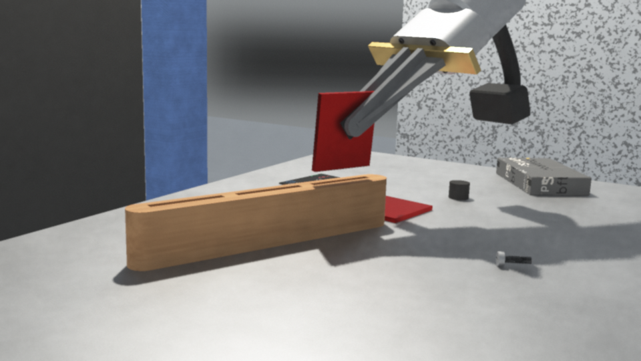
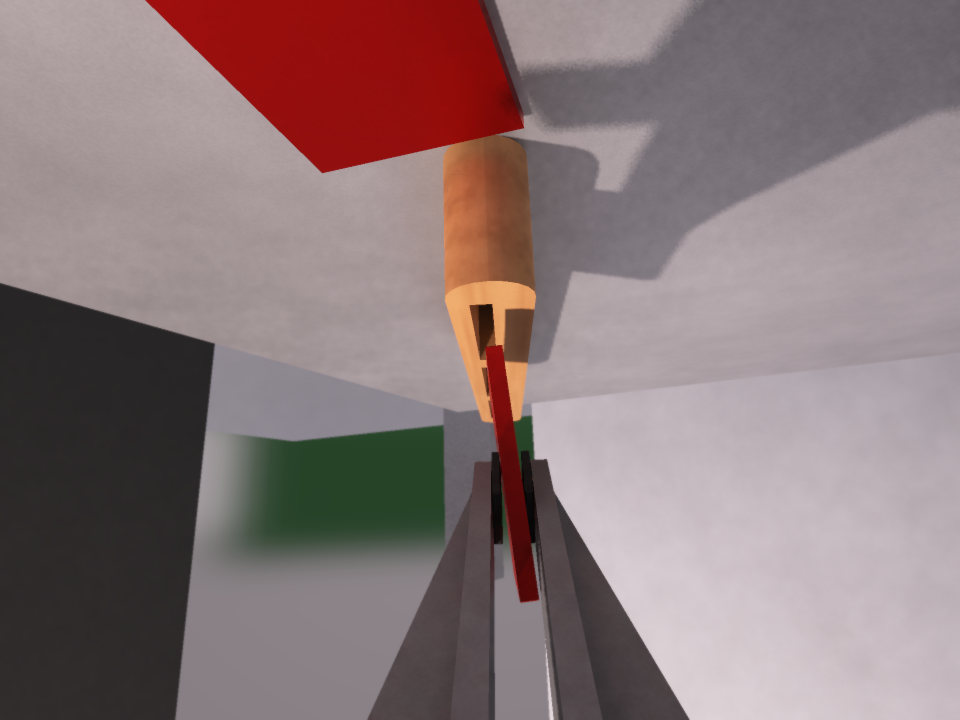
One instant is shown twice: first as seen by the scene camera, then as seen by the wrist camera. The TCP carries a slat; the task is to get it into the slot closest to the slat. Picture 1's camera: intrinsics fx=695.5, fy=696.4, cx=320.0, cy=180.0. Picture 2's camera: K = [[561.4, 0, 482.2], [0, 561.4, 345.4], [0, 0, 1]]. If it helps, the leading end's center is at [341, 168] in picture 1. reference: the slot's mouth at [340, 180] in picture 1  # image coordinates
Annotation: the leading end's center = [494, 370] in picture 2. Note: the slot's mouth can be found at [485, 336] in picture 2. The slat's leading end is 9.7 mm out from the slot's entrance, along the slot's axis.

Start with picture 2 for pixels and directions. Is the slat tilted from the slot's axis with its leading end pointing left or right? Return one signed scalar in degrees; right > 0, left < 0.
-6
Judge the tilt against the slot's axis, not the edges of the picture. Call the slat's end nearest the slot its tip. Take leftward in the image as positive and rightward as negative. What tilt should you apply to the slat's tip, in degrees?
-6°
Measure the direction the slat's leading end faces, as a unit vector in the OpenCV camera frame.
[-0.13, -0.95, 0.28]
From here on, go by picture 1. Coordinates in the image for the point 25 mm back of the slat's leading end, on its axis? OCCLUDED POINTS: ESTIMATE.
[344, 135]
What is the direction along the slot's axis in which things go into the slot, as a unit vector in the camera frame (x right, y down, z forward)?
[-0.03, 0.98, 0.22]
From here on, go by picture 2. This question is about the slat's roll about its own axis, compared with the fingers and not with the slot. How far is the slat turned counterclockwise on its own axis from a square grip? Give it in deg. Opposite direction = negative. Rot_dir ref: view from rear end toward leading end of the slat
-1
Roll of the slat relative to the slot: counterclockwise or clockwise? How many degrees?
1 deg clockwise
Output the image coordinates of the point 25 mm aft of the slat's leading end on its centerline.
[507, 461]
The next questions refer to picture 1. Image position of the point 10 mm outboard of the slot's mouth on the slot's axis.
[340, 167]
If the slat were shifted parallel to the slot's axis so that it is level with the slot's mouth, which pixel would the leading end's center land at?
[340, 181]
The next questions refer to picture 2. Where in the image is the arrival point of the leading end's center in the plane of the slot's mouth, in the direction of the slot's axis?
[493, 337]
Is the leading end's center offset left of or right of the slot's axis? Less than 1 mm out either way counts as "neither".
right
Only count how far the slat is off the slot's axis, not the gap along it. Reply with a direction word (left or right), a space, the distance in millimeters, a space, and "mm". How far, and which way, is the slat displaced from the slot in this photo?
right 2.2 mm
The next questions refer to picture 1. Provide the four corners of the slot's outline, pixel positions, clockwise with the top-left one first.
[309, 183], [365, 176], [369, 177], [314, 185]
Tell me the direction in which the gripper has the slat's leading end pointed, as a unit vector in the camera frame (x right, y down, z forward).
[-0.09, 0.95, 0.30]
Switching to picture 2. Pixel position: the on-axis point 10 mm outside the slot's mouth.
[486, 370]
